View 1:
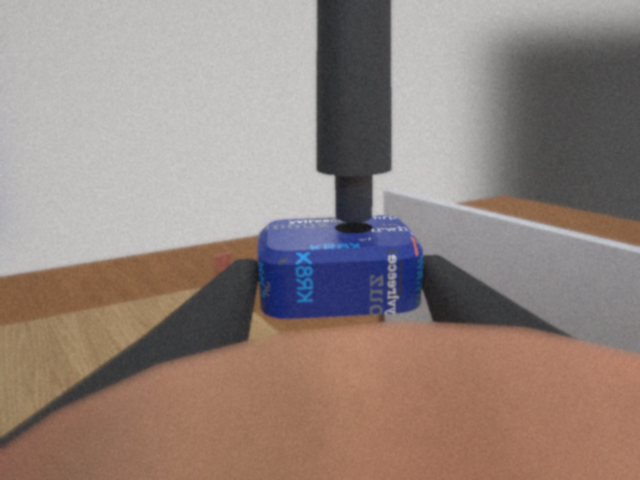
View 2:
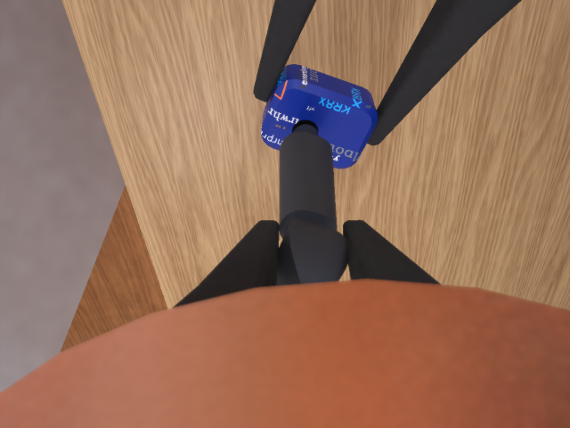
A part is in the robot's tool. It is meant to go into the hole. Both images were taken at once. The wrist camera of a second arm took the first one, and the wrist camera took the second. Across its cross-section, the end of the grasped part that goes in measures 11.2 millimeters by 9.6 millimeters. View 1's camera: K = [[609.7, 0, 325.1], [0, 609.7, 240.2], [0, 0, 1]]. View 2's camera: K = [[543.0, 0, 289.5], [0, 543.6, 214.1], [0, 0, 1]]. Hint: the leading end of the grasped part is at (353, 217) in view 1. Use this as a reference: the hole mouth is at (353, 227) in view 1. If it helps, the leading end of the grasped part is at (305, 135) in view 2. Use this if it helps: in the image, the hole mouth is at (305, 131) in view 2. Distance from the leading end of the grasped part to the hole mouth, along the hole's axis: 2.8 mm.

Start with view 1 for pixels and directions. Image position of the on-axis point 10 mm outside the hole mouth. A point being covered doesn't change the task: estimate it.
(353, 189)

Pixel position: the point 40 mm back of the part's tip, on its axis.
(353, 53)

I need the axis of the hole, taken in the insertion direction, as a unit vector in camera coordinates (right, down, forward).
[0.02, 0.94, 0.33]

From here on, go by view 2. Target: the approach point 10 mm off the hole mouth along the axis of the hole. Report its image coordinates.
(305, 145)

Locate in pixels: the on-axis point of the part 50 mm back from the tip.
(307, 217)

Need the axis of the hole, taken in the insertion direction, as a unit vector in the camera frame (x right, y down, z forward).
[0.01, -0.61, 0.80]

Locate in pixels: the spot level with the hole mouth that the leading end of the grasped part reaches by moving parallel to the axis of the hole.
(305, 131)

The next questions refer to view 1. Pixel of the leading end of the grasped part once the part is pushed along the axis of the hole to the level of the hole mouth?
(353, 227)

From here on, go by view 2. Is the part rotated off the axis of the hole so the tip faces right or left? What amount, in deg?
0 deg

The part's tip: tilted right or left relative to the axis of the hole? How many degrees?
0 deg

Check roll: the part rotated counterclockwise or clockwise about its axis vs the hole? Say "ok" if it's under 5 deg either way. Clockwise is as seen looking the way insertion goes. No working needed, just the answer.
ok

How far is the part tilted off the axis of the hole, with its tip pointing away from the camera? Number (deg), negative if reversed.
0

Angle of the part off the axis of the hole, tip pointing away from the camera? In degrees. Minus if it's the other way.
0
